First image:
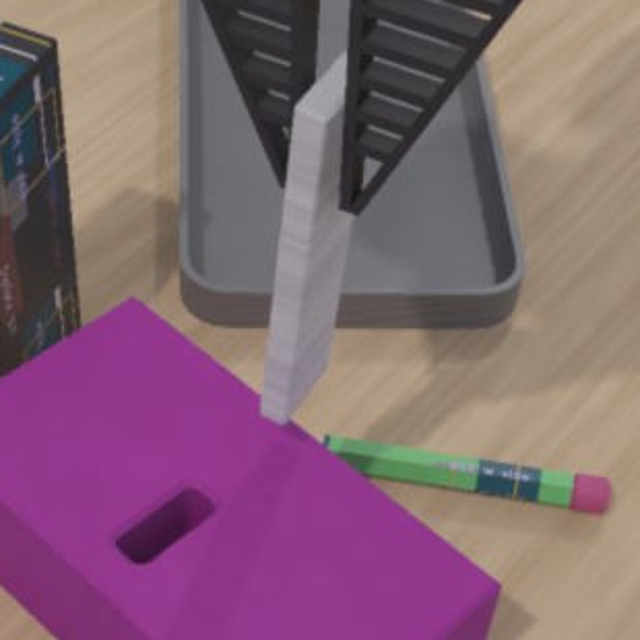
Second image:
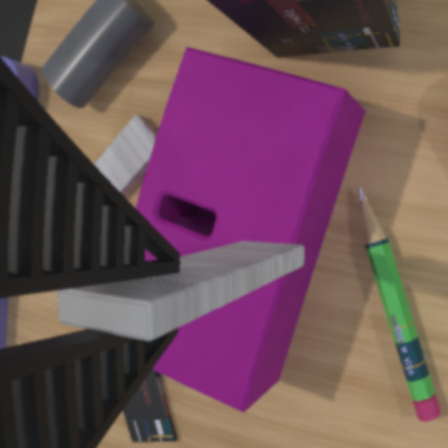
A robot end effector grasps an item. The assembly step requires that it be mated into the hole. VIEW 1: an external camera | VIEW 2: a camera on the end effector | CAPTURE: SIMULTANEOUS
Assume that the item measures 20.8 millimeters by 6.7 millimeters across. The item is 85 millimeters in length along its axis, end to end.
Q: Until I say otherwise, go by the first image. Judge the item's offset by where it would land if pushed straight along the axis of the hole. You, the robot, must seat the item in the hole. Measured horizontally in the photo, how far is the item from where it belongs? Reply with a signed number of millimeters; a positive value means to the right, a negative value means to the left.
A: +26.8 mm
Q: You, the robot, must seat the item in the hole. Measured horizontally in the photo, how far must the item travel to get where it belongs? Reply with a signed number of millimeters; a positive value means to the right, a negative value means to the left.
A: -26.8 mm
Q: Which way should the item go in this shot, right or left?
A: It should go left.
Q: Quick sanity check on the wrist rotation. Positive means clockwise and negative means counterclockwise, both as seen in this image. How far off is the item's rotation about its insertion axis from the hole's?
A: -16°
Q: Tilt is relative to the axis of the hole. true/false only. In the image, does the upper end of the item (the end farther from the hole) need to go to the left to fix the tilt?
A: true
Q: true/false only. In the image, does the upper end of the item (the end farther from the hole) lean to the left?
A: false
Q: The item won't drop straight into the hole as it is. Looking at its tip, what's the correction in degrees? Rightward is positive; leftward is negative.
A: +2°
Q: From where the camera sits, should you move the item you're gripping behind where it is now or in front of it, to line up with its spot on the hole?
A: In front
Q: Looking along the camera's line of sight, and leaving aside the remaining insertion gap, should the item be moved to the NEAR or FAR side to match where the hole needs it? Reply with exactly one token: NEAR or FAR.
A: NEAR
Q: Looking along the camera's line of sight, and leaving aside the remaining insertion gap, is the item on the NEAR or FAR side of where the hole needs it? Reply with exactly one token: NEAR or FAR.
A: FAR
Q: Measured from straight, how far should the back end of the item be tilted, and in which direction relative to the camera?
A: 2°, away from the camera
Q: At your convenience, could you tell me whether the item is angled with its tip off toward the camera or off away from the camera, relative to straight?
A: Away
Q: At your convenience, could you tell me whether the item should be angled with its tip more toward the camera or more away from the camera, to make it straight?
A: Toward
